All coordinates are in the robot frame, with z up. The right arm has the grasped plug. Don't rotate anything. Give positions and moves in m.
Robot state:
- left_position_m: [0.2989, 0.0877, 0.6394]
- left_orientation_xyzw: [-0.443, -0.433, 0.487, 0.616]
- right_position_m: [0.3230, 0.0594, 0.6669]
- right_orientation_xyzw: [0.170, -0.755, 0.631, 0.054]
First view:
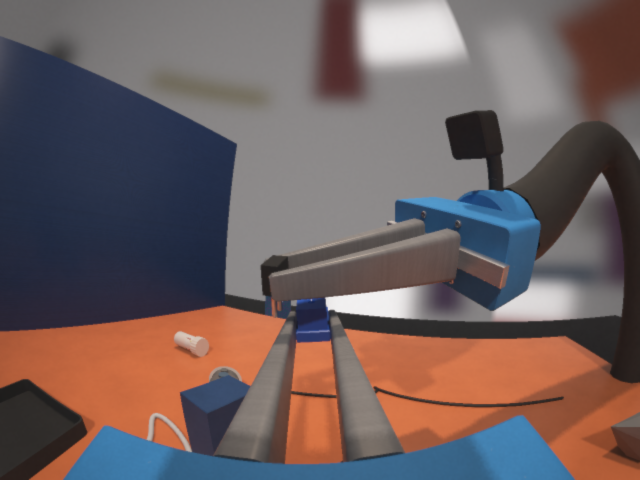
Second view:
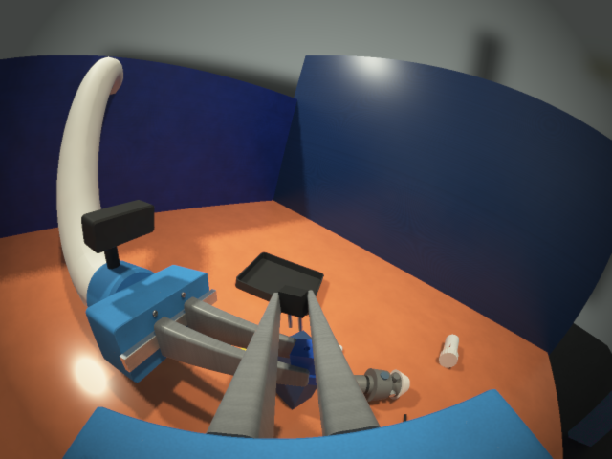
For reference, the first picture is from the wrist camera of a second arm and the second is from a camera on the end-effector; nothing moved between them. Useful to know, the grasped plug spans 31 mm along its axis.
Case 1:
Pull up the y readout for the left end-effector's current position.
0.0877 m
